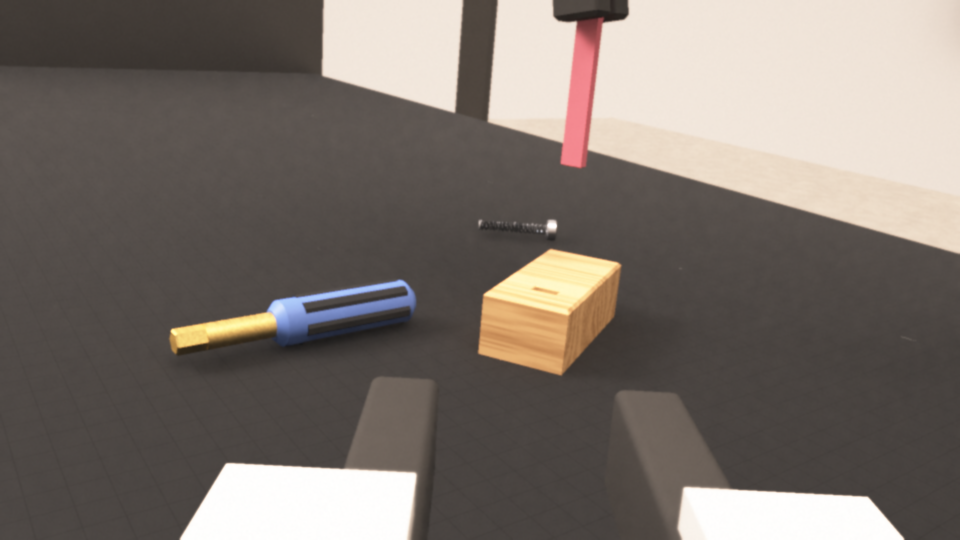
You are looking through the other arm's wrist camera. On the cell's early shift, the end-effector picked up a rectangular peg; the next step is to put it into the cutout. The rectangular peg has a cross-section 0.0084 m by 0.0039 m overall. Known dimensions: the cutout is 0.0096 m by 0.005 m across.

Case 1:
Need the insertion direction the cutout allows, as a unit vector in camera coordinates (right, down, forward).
[-0.08, 0.95, 0.31]
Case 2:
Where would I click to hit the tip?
(573, 165)
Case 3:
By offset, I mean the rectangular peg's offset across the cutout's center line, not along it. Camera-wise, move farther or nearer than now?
Nearer
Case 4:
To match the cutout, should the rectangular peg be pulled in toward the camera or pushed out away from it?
Pulled in
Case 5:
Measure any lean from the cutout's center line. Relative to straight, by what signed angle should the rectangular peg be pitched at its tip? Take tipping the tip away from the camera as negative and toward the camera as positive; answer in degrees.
-2.0°
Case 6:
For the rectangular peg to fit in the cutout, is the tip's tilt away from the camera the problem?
No
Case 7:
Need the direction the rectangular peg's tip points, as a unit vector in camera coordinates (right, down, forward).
[-0.09, 0.96, 0.28]
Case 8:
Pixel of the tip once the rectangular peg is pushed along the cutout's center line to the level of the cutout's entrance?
(559, 279)
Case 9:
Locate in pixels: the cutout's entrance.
(545, 290)
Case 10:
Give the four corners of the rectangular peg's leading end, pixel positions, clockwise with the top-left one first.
(560, 164), (565, 163), (585, 167), (580, 168)
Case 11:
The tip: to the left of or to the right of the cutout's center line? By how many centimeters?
0.5 cm right
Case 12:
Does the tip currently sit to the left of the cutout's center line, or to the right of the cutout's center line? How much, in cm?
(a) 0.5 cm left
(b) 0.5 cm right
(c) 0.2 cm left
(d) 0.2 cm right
b
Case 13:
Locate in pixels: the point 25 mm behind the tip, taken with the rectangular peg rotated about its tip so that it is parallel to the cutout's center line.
(581, 97)
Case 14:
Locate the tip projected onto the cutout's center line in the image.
(559, 172)
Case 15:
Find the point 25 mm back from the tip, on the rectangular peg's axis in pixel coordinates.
(581, 97)
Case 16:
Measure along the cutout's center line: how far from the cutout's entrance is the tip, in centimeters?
4.5 cm
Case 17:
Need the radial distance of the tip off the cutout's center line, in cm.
1.6
